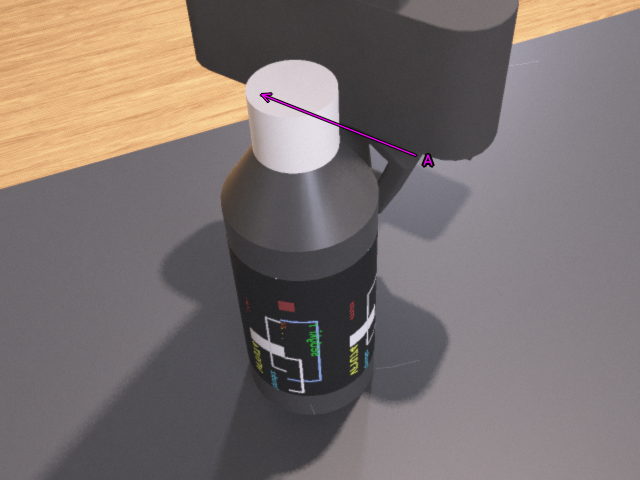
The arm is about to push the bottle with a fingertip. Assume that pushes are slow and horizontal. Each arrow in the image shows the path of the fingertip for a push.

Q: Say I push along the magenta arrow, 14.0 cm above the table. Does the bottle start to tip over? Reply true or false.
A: true
